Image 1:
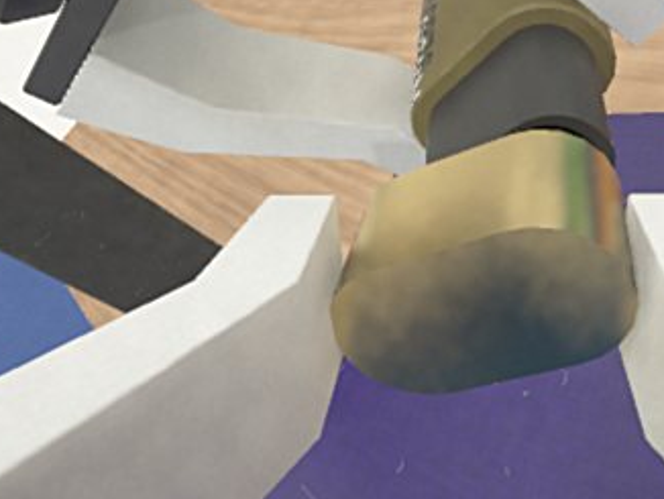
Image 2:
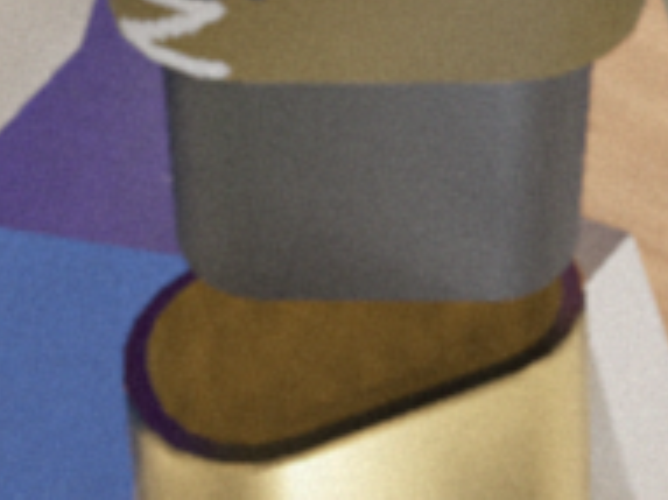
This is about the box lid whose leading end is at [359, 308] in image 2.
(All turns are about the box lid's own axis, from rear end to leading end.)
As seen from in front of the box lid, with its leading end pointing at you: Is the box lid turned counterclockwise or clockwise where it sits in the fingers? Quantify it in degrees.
clockwise, 25 degrees
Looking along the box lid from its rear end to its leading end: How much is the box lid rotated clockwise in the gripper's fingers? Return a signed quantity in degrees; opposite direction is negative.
-25
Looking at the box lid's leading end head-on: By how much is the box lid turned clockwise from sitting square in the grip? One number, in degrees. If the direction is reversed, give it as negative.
25
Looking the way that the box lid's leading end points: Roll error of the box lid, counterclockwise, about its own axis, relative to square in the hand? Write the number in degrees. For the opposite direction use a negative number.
25
